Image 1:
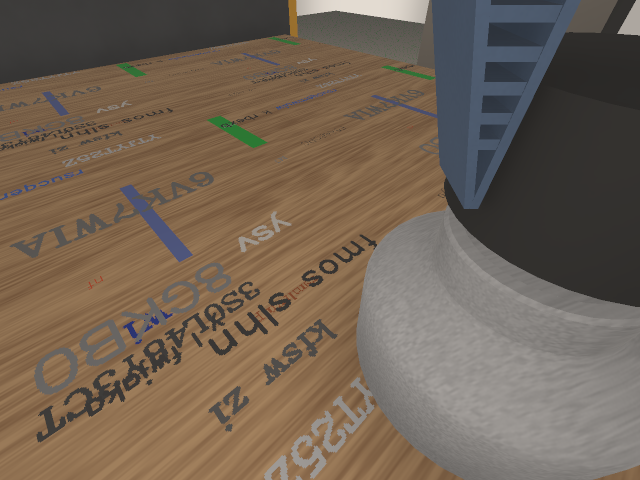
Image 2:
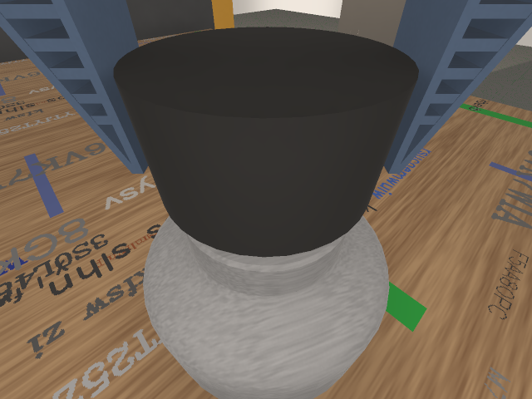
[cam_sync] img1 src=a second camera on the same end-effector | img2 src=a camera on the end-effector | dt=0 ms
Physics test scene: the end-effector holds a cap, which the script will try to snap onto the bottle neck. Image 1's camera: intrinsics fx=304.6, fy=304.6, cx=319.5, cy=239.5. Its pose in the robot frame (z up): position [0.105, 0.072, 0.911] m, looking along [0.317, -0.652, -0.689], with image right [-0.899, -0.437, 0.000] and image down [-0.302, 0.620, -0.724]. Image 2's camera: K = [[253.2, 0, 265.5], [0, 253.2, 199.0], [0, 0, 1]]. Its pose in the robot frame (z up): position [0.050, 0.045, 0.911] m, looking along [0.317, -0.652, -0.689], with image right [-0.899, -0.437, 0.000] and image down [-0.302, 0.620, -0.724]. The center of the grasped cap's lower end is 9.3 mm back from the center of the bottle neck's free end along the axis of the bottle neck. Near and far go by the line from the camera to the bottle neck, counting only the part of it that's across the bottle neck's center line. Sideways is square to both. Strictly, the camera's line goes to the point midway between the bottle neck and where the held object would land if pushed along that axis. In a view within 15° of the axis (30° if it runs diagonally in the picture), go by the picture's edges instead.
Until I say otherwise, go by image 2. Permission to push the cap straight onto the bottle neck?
Yes. It's lined up and straight, so guide it straight on.
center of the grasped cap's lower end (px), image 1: (568, 207)
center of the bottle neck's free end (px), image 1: (549, 234)
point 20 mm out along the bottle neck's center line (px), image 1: (596, 169)
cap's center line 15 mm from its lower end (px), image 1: (608, 151)
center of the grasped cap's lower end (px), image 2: (266, 172)
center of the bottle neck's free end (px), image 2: (266, 195)
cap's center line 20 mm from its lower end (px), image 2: (266, 107)
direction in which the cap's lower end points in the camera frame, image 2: [0.00, 0.72, 0.69]
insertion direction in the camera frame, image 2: [0.00, 0.72, 0.69]
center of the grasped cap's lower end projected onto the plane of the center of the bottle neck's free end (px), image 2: (266, 195)
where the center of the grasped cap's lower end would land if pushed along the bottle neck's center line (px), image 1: (549, 234)
